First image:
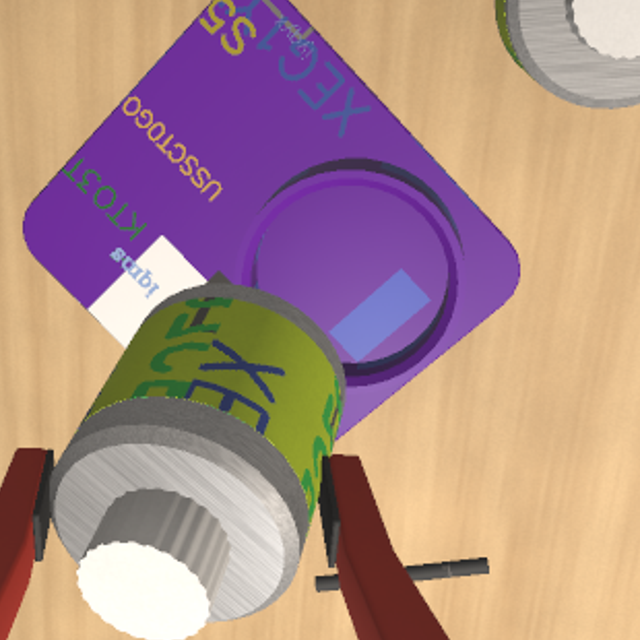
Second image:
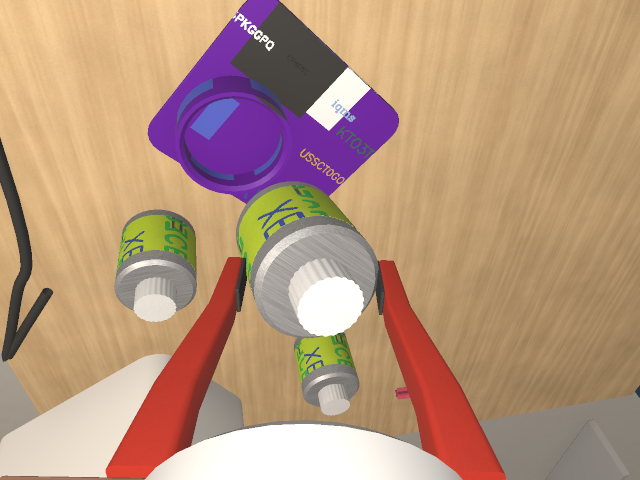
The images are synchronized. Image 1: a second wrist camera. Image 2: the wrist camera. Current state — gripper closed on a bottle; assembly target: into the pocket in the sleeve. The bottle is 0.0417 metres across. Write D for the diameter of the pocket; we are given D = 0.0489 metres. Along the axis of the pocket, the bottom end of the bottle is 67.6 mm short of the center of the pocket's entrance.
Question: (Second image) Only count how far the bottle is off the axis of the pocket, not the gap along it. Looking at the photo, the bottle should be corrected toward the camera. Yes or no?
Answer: Yes
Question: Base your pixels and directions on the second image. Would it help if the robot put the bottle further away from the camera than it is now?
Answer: No
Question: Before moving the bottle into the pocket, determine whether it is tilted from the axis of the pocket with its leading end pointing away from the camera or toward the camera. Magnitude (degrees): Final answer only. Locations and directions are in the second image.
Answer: Away, 14°
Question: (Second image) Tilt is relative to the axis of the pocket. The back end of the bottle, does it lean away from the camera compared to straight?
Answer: No
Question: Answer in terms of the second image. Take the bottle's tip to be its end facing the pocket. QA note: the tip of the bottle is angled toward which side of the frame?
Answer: Left
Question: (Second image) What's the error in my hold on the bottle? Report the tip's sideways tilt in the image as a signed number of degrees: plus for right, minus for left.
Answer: -6°
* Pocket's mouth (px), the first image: (347, 286)
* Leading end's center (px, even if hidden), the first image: (239, 374)
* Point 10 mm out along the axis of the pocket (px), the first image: (344, 297)
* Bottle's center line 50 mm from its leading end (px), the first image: (159, 555)
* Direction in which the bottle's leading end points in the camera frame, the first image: [0.28, -0.59, 0.76]
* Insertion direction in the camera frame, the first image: [0.20, -0.38, 0.91]
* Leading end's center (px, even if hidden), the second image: (287, 229)
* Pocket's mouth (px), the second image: (235, 146)
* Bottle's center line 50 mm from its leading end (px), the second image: (323, 293)
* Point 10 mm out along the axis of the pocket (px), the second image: (236, 157)
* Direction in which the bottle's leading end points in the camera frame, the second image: [-0.27, -0.42, 0.87]
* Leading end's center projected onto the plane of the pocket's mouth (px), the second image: (267, 144)
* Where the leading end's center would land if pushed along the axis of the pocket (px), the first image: (282, 282)
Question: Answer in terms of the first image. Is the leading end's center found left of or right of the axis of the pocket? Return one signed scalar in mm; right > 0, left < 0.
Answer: -15.4
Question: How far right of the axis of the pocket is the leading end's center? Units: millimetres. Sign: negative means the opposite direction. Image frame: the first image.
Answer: -15.4
